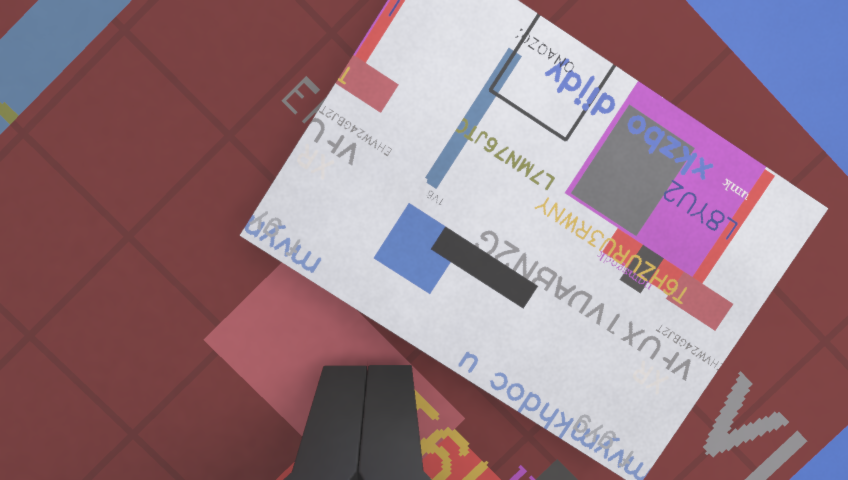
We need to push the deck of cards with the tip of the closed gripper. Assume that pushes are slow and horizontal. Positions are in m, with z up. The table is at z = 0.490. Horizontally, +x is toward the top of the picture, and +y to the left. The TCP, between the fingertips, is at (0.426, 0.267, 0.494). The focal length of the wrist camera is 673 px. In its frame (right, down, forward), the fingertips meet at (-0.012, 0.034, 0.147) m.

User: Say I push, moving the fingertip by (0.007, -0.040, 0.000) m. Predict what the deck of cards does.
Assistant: It slides, and turns counterclockwise by about 25° (seen from above).
